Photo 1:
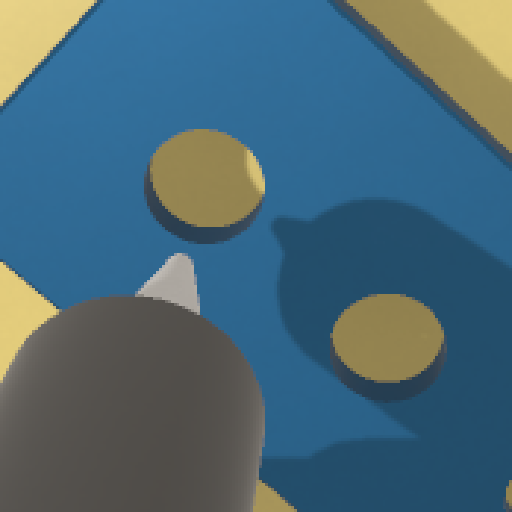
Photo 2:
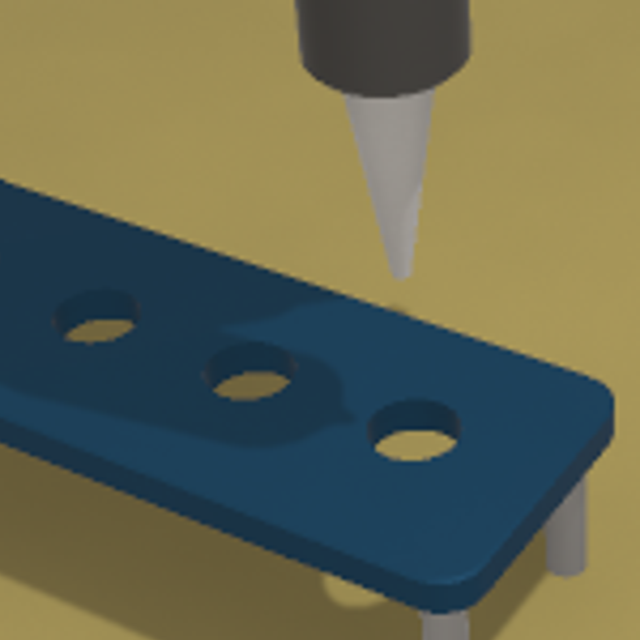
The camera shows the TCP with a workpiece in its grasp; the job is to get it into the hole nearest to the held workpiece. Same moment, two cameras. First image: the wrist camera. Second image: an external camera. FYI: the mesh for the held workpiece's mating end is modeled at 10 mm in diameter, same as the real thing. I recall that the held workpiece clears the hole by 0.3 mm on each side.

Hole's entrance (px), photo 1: x=204, y=187
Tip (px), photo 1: x=180, y=265
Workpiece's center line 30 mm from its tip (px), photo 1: x=123, y=448
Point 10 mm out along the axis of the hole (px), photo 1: x=192, y=225
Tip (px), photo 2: x=401, y=273
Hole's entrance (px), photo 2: x=414, y=429
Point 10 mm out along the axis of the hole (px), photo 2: x=409, y=357
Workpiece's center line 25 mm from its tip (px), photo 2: x=386, y=60
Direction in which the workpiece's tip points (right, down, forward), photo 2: [0.02, 0.77, 0.63]
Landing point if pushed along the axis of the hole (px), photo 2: x=412, y=434
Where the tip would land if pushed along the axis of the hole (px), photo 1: x=207, y=178
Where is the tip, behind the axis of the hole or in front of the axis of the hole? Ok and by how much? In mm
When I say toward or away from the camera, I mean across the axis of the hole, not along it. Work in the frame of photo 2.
In front, 1 mm
